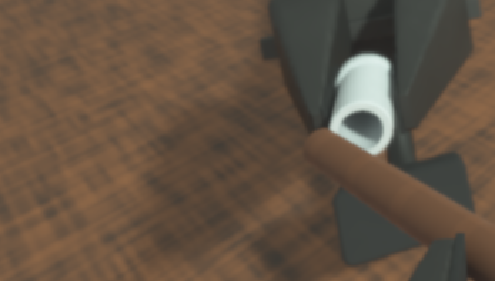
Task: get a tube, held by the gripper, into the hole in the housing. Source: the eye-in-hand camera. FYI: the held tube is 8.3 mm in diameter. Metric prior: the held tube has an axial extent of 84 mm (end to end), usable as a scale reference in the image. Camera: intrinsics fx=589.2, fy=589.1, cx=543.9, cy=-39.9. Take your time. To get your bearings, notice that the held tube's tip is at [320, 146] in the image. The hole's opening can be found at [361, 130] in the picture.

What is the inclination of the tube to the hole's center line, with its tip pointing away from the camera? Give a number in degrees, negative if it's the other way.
10
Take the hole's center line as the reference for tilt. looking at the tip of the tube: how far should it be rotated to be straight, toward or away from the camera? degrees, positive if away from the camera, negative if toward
-10°
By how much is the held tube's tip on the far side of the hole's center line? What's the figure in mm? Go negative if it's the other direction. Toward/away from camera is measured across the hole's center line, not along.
-0.5
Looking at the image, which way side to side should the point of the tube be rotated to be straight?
Right
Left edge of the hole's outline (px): [338, 128]
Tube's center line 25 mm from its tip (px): [375, 182]
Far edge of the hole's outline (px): [357, 151]
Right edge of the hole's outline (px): [383, 133]
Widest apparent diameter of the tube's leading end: 40 px
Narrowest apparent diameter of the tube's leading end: 31 px
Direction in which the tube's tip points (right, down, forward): [-0.70, -0.06, 0.71]
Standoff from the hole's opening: 12.2 mm
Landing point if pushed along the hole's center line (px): [326, 125]
